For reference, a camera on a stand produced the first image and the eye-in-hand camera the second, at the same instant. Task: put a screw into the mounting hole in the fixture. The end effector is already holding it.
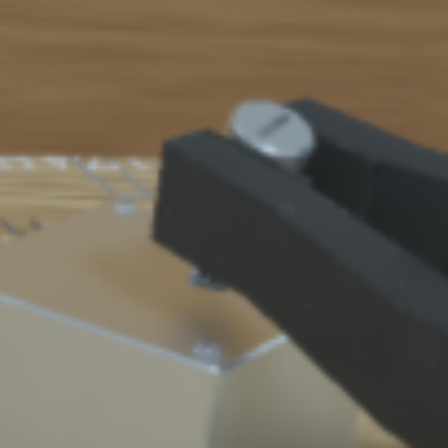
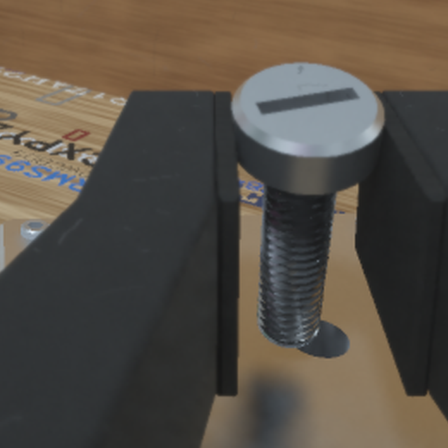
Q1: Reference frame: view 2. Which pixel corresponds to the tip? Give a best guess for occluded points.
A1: (287, 322)

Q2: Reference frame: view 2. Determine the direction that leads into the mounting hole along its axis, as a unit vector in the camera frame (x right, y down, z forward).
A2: [-0.12, 0.97, 0.22]

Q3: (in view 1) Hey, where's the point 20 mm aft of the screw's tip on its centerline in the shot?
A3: (247, 187)

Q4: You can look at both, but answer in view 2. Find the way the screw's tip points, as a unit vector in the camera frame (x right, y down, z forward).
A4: [0.00, 0.84, 0.54]

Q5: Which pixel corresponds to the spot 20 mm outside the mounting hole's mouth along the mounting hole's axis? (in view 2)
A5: (342, 197)

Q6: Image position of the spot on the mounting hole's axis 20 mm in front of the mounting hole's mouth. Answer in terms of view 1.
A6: (227, 179)

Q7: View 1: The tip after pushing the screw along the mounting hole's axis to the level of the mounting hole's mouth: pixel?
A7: (208, 293)

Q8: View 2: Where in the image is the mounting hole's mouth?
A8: (317, 337)

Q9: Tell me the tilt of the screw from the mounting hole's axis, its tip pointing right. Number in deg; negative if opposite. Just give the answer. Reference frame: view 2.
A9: 2

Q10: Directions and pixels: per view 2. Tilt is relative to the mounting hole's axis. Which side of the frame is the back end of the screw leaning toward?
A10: Left

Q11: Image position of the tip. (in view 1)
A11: (212, 270)

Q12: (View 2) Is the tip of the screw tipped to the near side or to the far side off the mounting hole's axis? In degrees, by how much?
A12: 20 degrees to the far side

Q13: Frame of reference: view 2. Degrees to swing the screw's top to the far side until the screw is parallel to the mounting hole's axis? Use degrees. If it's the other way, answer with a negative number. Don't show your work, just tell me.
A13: 20

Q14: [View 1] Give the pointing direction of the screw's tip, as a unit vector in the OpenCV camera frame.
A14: [-0.21, 0.81, 0.55]

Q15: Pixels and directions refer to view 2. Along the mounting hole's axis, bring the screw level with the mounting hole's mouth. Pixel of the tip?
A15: (282, 353)

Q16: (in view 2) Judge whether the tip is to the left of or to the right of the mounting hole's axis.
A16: left

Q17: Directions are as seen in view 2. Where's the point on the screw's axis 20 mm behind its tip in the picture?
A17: (298, 204)

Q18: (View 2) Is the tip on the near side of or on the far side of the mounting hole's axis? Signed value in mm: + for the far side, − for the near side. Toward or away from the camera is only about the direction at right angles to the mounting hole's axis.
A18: -5.2

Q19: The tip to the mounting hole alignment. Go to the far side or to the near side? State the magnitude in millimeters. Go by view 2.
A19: 5.2 mm to the far side

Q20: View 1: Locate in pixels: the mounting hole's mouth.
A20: (210, 282)

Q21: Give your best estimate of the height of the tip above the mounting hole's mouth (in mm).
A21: 4.4

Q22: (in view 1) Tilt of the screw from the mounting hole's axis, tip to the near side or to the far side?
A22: far side

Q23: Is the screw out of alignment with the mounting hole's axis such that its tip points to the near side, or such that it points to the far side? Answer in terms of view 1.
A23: far side
